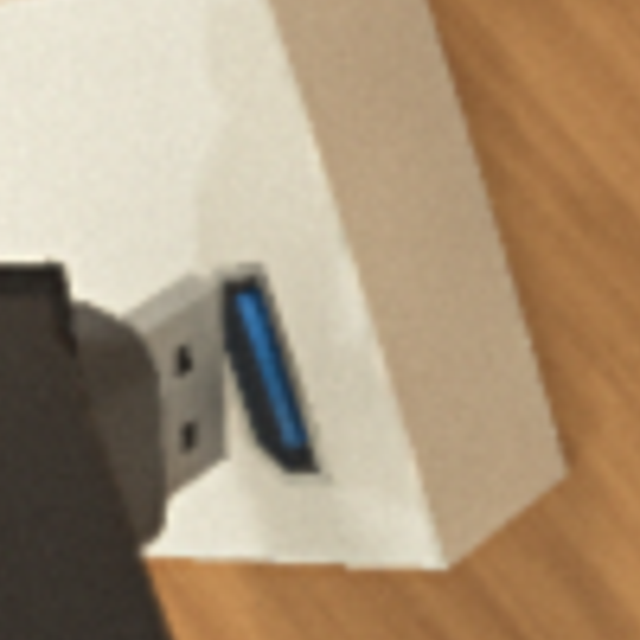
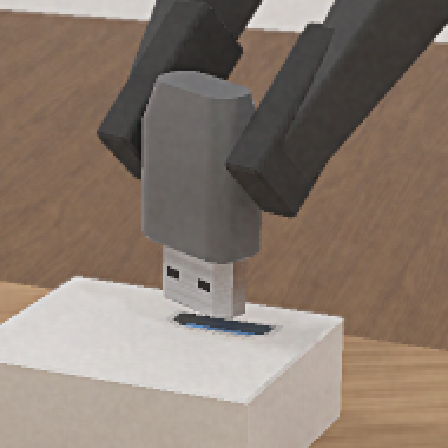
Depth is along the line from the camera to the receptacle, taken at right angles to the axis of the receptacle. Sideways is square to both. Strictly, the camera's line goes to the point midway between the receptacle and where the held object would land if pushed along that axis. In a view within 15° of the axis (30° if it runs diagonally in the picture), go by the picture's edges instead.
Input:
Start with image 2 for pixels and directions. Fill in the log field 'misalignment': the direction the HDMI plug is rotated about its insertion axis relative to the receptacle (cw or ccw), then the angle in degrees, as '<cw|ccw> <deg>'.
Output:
cw 22
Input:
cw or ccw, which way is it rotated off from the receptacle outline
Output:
cw
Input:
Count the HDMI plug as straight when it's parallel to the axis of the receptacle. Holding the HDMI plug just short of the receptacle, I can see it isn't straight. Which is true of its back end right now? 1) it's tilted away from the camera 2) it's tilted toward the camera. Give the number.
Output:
2
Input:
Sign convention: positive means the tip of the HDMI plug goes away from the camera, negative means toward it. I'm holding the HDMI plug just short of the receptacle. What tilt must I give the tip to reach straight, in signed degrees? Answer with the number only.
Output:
-3
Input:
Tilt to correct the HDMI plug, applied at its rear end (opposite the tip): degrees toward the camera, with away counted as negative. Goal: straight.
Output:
-3°
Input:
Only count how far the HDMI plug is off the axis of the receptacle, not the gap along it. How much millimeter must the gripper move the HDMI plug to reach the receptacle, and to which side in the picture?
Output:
3 mm to the right
